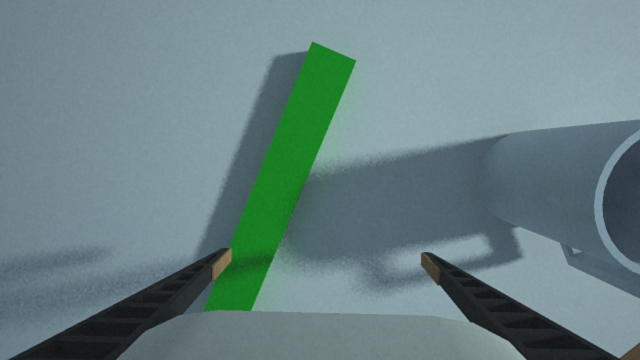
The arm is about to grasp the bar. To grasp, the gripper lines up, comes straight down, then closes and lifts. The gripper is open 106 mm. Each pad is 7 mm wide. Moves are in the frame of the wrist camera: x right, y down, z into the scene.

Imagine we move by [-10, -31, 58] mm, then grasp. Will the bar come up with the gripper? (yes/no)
yes

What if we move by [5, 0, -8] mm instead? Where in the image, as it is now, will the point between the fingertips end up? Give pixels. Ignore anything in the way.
[334, 260]

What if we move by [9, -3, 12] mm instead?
[340, 245]

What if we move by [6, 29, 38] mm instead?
[332, 284]

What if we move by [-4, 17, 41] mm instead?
[318, 264]

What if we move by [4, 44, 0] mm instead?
[332, 335]

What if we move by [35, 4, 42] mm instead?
[374, 245]

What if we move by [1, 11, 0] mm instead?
[328, 275]

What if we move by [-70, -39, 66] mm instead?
[234, 184]
